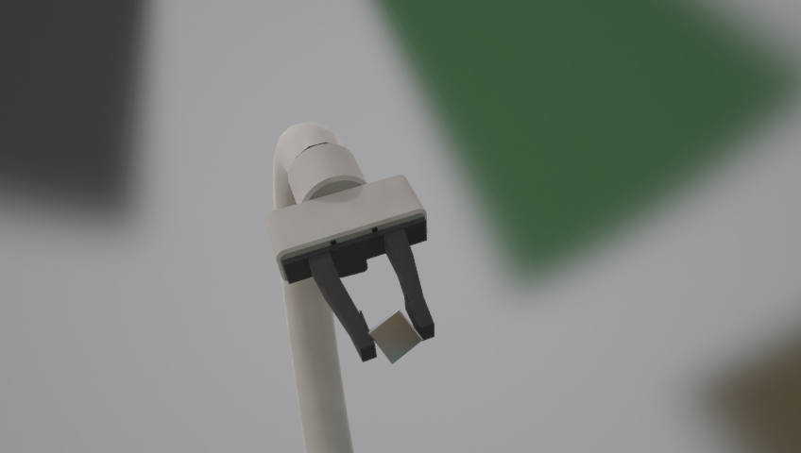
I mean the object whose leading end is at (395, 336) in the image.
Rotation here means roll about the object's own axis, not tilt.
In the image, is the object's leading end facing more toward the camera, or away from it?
Toward
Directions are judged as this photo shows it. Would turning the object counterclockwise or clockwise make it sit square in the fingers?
Clockwise
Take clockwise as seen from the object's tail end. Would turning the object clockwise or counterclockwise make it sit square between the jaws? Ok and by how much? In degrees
20° counterclockwise
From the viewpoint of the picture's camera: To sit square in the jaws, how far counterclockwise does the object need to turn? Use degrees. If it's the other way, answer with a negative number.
-20
